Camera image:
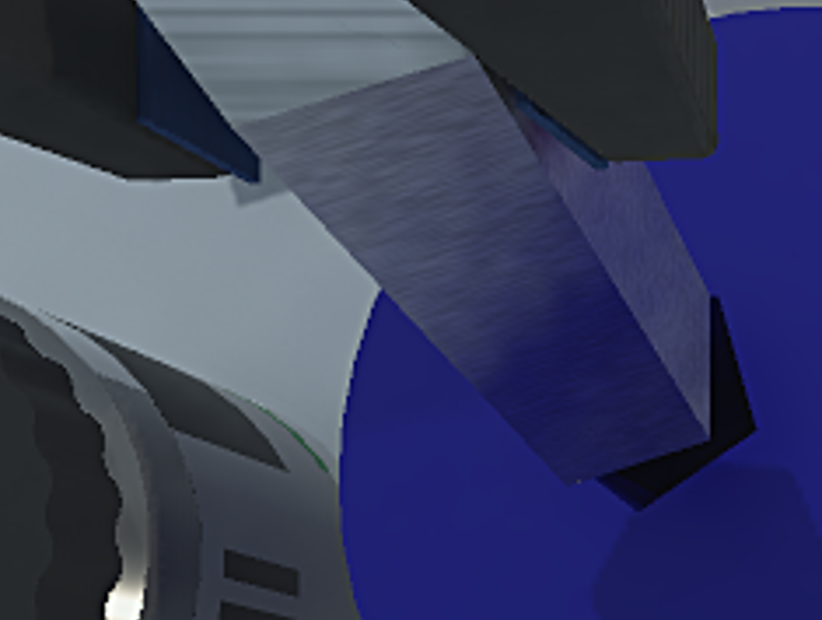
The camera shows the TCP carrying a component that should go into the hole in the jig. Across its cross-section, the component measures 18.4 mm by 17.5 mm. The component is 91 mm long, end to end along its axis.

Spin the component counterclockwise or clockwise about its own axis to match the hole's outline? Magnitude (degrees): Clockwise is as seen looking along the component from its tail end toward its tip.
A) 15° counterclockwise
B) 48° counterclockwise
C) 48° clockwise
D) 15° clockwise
A
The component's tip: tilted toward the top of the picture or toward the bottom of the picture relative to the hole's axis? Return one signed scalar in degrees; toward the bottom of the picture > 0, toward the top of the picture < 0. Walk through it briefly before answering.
Tip at [607, 368]
50 mm back along its center line: [478, 186]
If it were straight, that would be at [366, 216]
The difference has a component of 31.0 px toward the top of the picture
At about 16.28 px/mm, that's 31.0 / 16.28 = 1.9 mm
Its tail end leans asin(1.9 / 50) = 2° that way, so its tip points toward the bottom of the picture
Answer: +2
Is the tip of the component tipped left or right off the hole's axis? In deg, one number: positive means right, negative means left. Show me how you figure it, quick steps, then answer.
Tip at [607, 368]
50 mm back along its center line: [478, 186]
If it were straight, that would be at [366, 216]
The difference has a component of 108.7 px right
At about 16.41 px/mm, that's 108.7 / 16.41 = 6.6 mm
Its tail end leans asin(6.6 / 50) = 8° that way, so its tip points left
Answer: -8
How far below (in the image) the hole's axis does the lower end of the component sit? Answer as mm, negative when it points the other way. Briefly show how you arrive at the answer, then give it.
Tip at [607, 368], hole at [643, 391]
Gap along the axis ≈ 10.1 mm
Pushed straight in, it lands at [643, 391]
Its miss has a component of 0.0 px toward the bottom of the picture
Scale that way ≈ 12.28 px/mm
Offset = 0.0 / 12.28 = 0.0 mm
Answer: 0.0
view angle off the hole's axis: 19°
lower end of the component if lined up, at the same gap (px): [607, 368]
